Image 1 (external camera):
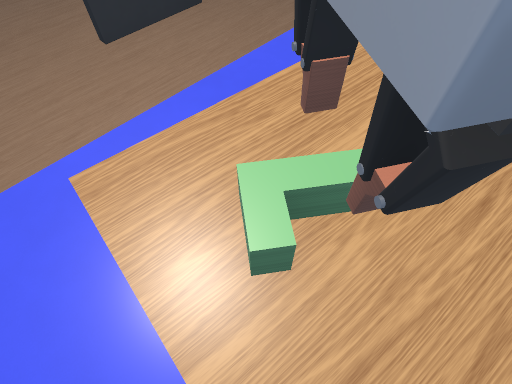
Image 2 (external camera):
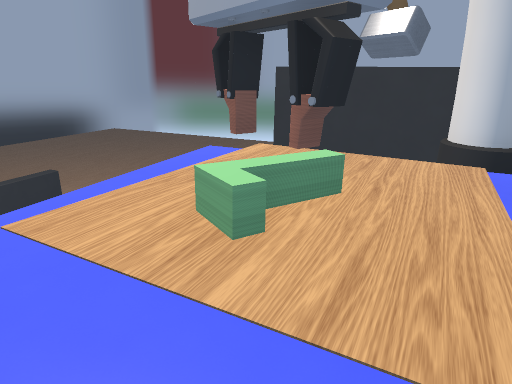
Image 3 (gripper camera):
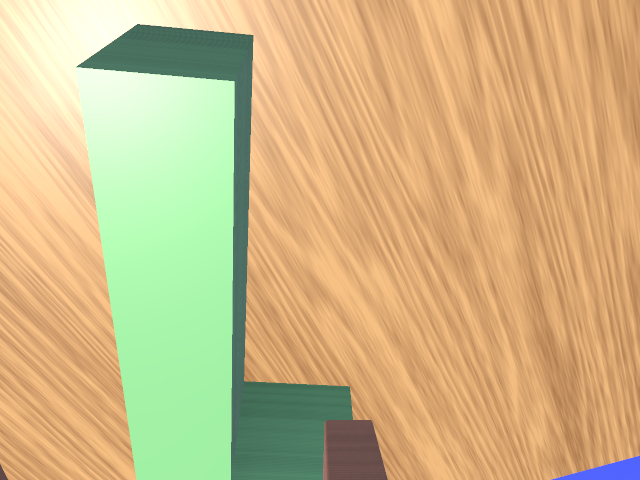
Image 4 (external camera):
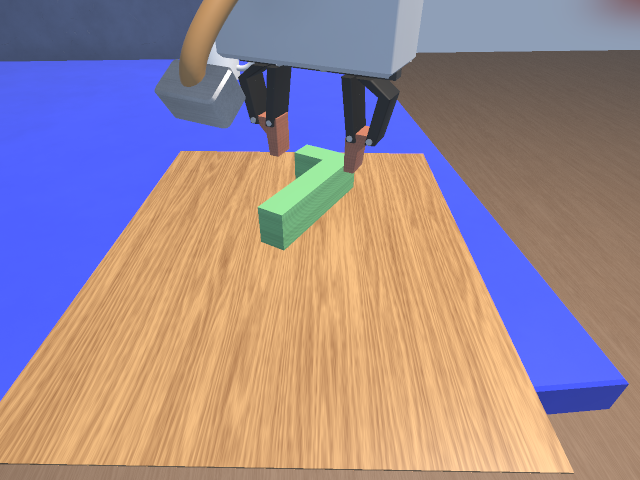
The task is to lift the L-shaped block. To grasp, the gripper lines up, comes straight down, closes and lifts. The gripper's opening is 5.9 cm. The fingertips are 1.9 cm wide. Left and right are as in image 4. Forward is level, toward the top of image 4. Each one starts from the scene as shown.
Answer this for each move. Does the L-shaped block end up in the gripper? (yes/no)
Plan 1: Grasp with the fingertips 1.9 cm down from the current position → yes
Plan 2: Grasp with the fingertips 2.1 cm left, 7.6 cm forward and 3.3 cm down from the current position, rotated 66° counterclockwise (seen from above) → no
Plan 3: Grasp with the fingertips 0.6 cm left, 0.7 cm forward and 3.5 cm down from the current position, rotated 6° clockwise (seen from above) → yes
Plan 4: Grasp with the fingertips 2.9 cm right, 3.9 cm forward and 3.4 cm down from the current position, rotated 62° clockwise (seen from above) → no
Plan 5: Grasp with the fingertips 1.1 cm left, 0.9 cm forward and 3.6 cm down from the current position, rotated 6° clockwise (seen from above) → yes
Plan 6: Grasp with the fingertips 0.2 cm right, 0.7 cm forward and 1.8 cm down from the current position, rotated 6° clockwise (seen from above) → yes
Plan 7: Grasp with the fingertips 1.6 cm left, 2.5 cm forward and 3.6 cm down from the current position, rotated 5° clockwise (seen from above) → no
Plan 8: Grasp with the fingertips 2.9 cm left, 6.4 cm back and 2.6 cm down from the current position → yes
